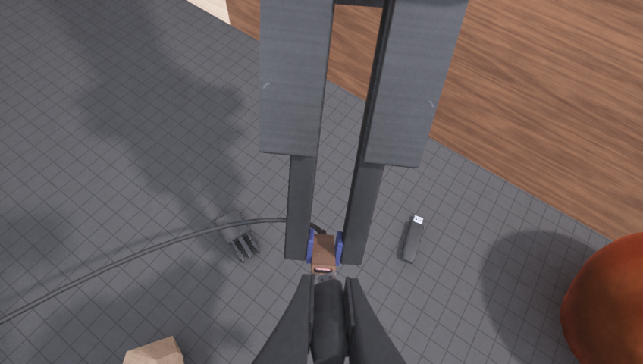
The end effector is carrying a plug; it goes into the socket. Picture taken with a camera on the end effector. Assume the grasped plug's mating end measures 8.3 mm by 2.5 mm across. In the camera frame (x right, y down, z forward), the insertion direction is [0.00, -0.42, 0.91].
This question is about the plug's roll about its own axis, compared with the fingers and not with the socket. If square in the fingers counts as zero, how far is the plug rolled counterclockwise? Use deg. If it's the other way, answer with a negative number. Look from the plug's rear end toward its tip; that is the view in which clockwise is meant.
28.1
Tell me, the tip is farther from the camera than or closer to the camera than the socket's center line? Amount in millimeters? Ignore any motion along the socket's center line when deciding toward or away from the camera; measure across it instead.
closer, 4 mm
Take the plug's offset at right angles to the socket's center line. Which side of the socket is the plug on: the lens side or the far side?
the lens side
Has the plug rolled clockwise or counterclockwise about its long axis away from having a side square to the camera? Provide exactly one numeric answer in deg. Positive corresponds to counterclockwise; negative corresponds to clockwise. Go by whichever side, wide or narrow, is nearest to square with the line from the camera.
20.5
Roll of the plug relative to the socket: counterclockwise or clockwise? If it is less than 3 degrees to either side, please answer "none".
counterclockwise
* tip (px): [327, 275]
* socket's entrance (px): [323, 270]
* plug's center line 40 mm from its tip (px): [329, 360]
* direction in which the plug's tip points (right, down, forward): [0.00, -0.42, 0.91]
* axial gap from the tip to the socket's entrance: 7 mm
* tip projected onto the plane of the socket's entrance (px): [326, 264]
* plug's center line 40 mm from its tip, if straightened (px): [329, 360]
